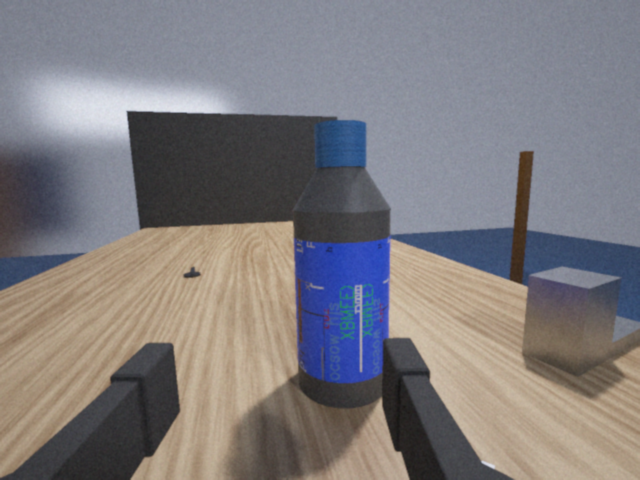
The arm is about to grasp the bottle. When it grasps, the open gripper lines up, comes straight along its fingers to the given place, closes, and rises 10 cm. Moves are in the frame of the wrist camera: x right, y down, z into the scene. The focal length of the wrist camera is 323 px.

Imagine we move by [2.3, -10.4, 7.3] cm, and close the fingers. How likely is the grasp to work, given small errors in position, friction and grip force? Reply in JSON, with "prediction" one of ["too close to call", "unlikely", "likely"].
{"prediction": "too close to call"}

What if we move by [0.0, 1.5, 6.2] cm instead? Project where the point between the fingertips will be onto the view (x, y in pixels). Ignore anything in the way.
[295, 353]

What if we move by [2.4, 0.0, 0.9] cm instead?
[356, 363]

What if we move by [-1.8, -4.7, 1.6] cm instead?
[233, 217]

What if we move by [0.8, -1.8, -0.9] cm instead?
[306, 322]

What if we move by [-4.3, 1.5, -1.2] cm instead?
[106, 452]

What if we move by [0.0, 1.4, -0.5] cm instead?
[277, 433]

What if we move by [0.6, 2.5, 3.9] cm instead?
[306, 395]
